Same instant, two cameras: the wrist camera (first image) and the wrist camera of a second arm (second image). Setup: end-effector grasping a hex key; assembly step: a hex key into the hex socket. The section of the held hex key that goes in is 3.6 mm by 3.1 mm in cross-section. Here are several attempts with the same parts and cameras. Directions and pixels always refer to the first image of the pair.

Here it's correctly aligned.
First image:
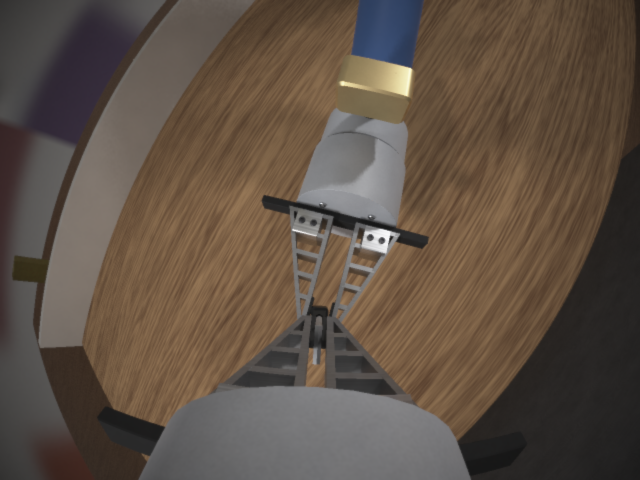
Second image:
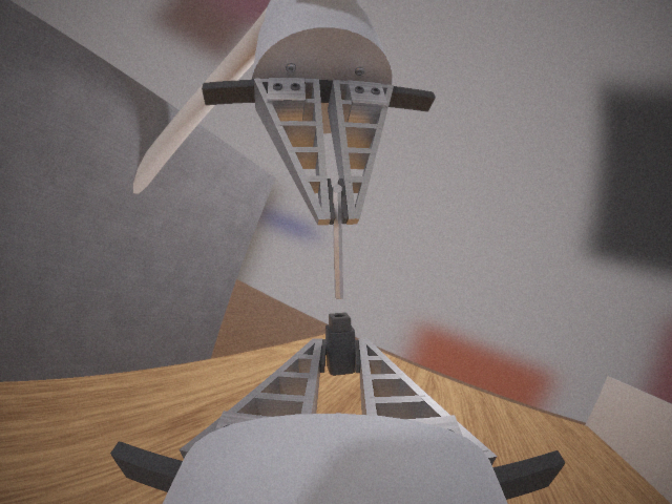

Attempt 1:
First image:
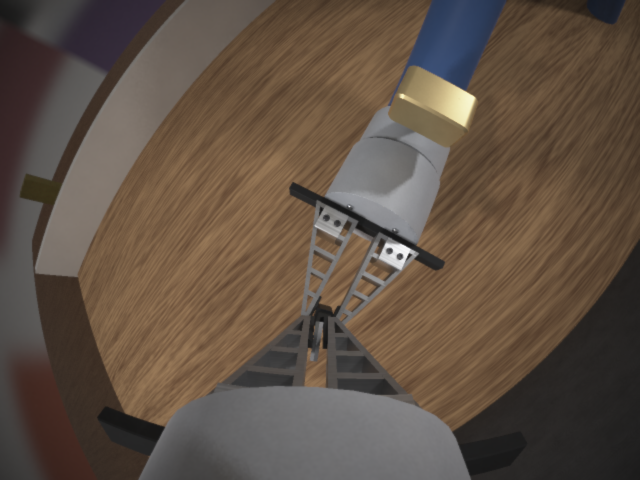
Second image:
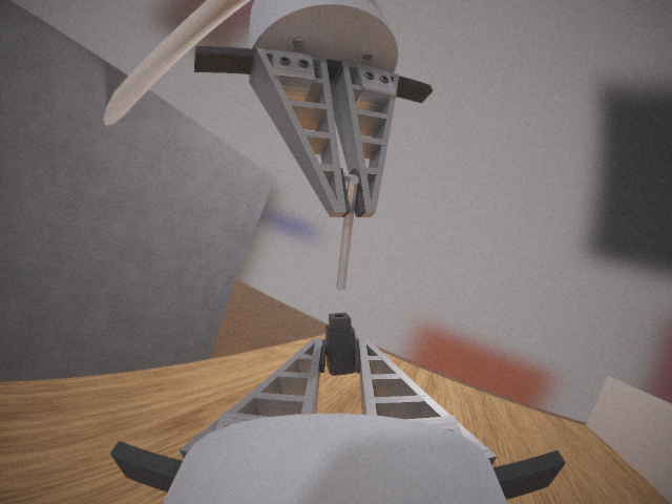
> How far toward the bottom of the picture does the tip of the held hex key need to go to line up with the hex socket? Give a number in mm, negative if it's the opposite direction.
-1
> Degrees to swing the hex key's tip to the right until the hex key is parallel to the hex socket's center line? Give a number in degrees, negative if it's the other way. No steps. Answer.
-1
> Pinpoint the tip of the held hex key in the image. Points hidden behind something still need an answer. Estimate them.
(321, 325)
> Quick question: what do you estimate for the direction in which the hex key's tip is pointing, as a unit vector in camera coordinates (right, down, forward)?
[0.03, 0.28, 0.96]

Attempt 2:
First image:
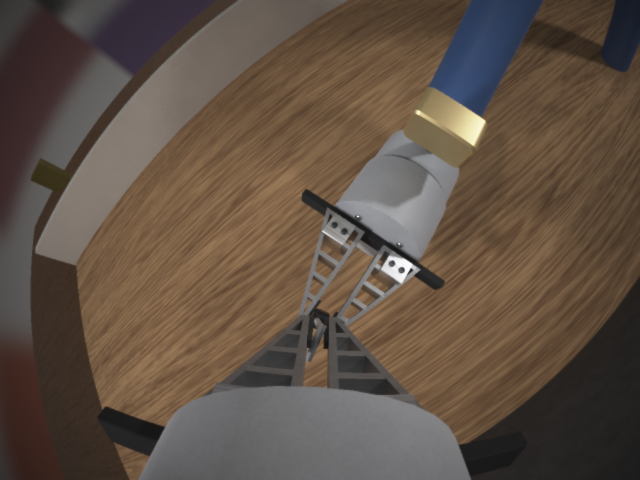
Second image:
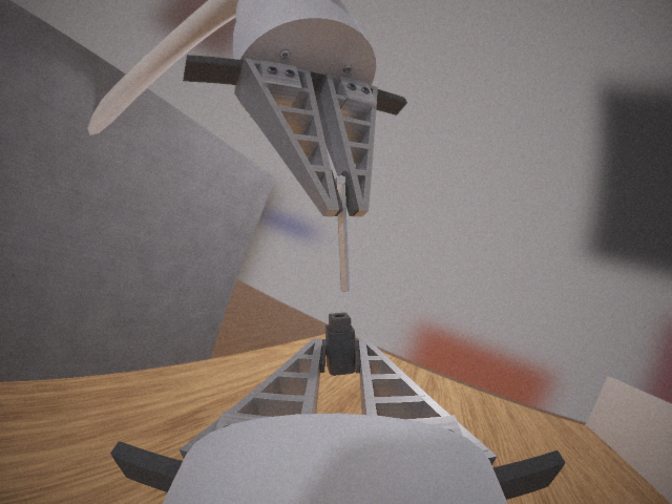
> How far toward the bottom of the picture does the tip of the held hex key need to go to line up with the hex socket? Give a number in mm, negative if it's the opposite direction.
2
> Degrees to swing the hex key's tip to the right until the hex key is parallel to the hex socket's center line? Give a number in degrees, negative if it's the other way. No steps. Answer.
2
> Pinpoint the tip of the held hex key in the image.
(317, 320)
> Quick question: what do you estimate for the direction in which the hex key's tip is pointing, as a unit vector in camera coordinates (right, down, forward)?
[-0.05, 0.19, 0.98]

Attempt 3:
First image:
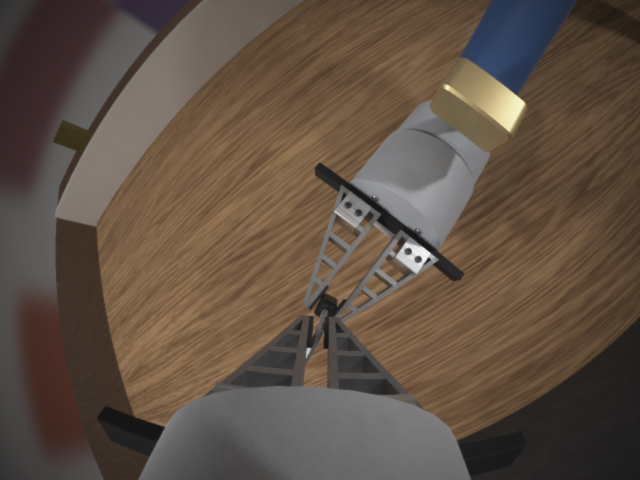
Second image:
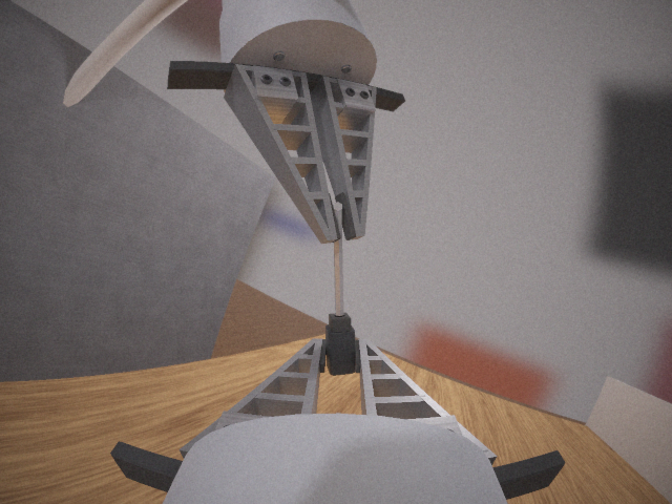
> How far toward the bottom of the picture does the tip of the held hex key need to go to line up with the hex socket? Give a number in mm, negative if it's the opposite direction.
0
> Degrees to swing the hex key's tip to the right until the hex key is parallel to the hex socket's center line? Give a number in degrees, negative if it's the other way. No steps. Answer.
0
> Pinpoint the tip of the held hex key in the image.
(324, 311)
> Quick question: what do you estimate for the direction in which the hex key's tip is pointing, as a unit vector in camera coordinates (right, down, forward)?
[0.08, 0.02, 1.00]

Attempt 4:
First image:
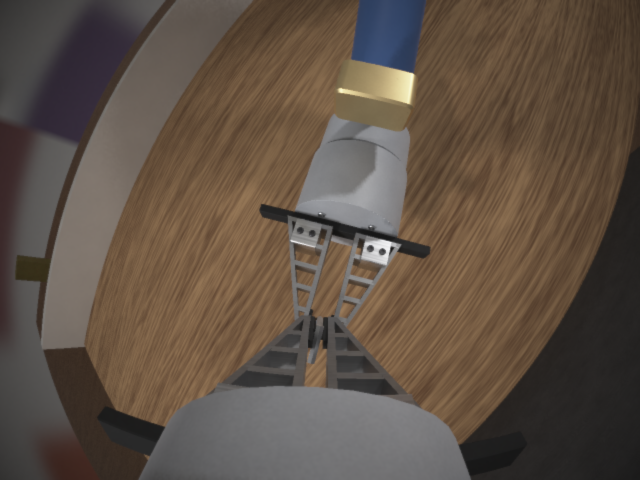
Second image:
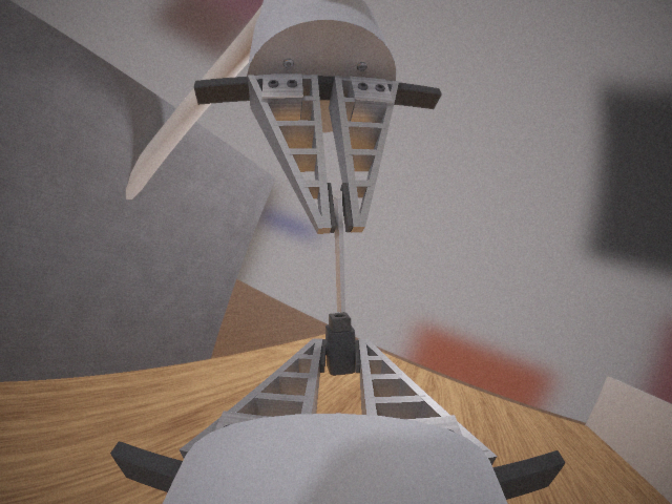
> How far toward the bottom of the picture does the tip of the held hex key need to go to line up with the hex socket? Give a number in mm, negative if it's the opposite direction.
8
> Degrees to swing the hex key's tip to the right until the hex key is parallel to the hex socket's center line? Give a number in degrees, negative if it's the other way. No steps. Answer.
1
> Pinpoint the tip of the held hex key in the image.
(319, 318)
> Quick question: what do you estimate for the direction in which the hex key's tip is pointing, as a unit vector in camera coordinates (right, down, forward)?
[0.00, 0.16, 0.99]
